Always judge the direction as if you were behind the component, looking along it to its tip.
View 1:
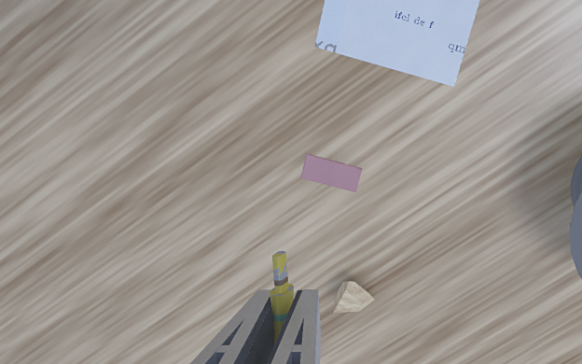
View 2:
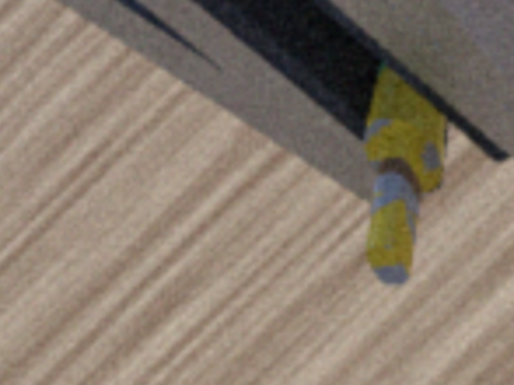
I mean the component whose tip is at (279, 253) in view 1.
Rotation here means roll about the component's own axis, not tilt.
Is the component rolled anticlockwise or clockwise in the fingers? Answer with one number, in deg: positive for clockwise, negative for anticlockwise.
-19
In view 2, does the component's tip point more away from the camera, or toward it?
toward
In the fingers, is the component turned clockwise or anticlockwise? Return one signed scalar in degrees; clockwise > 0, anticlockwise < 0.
-19
